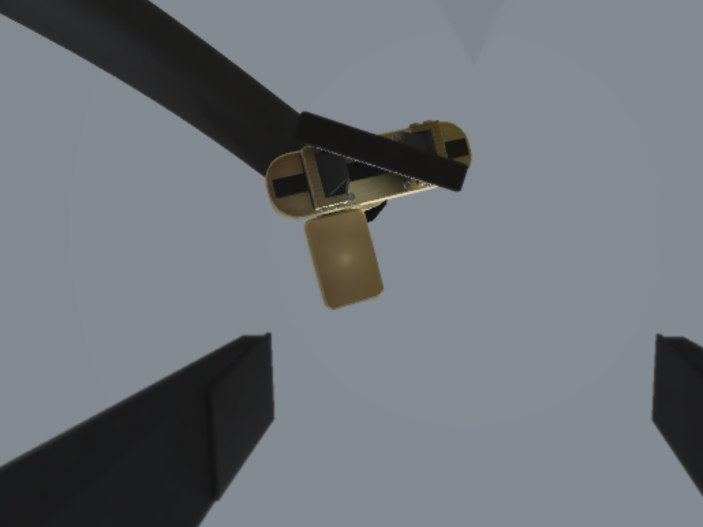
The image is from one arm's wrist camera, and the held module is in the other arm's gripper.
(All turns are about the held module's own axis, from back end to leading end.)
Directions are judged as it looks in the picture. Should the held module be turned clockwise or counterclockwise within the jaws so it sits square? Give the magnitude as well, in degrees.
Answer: 30° counterclockwise
